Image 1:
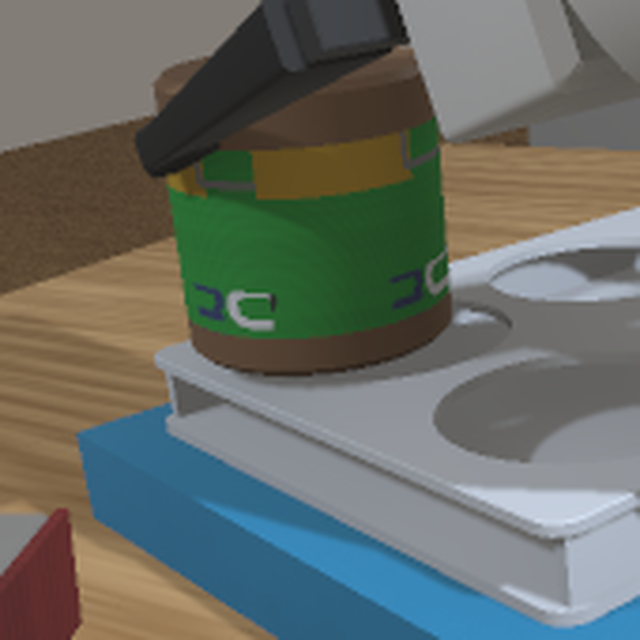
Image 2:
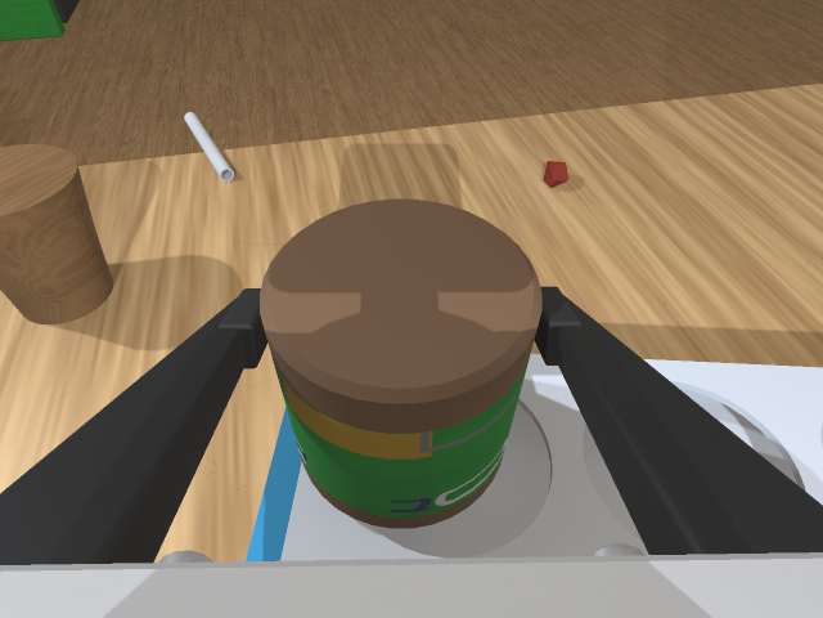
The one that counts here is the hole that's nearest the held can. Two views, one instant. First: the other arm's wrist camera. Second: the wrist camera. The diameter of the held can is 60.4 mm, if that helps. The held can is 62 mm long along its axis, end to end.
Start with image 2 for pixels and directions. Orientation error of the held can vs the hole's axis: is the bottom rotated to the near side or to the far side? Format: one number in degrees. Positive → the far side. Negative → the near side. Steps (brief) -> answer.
Bottom at [402, 429]
50 mm back along its center line: [401, 317]
If it were straight, that would be at [401, 310]
The difference has a component of 6.7 px to the near side
At about 3.09 px/mm, that's 6.7 / 3.09 = 2.2 mm
Its top leans asin(2.2 / 50) = 3° that way, so its bottom points to the far side
=> 3

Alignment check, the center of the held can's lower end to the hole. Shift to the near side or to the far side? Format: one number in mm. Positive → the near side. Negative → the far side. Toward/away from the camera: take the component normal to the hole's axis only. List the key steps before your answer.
Image 2: bottom at [402, 429], hole at [446, 451]
Image 1: bottom at [324, 331], hole at [383, 336]
Let g be the gap along the axis, d the offset away from image 2's camera, and s the offset to the right in image 2
s ≈ -13.5 mm
In image 2 it looks 4.8 mm out along the axis: 0.51 g + 0.86 d + 0.07 s = 4.8
In image 1 it looks 3.0 mm out along the axis: 0.95 g + 0.25 d + 0.16 s = 3.0
Solving: g = 4.4 mm, d = 4.1 mm
=> 4.1
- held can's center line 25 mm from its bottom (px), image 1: [312, 228]
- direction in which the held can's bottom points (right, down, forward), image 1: [0.05, 0.94, 0.35]
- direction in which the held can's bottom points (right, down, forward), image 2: [-0.01, 0.68, 0.74]
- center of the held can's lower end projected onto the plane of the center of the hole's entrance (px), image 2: [402, 437]
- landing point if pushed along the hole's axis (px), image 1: [326, 349]
